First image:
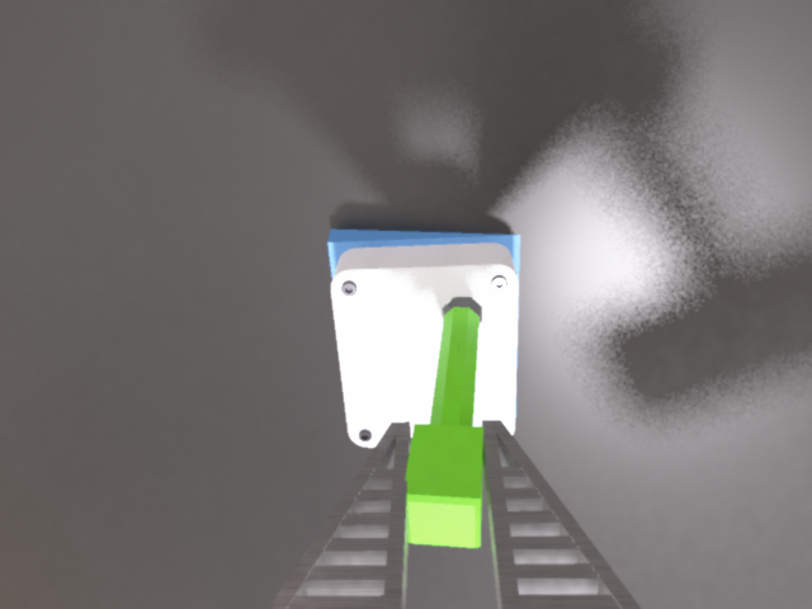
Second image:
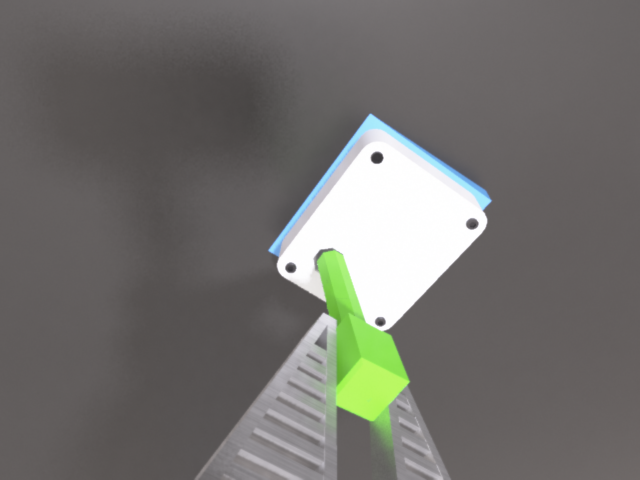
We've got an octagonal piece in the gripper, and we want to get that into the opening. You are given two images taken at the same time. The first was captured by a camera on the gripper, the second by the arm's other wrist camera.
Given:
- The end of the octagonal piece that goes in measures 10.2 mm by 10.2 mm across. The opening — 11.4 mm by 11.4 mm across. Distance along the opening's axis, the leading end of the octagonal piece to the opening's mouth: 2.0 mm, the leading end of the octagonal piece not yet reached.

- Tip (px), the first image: (461, 321)
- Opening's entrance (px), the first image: (462, 315)
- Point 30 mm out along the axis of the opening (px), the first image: (467, 372)
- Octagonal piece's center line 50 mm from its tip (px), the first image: (449, 451)
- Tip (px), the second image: (331, 263)
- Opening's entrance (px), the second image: (328, 262)
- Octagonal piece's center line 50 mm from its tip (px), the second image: (354, 345)
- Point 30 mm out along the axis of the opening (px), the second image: (326, 308)
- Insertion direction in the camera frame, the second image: [0.04, -0.47, 0.88]
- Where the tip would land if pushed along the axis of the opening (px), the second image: (331, 260)
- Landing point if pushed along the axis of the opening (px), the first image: (461, 318)
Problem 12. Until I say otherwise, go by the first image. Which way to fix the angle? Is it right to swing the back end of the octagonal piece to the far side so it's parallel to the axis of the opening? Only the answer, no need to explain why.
No
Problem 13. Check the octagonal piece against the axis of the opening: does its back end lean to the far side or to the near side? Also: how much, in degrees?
Far side, 6.5°
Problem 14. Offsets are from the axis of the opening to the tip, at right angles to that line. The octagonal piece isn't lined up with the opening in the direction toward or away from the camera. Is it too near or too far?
Too far
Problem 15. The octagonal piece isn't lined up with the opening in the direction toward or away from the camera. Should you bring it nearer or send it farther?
Nearer
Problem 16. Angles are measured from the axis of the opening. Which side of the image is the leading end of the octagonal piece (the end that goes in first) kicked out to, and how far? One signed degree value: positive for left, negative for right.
-6.0°
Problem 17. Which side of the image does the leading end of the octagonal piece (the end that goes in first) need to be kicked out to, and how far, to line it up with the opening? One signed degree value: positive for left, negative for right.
6.0°
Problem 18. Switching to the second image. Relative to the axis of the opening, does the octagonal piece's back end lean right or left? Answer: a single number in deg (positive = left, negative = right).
-8.5
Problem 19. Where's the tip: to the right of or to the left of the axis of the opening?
Right
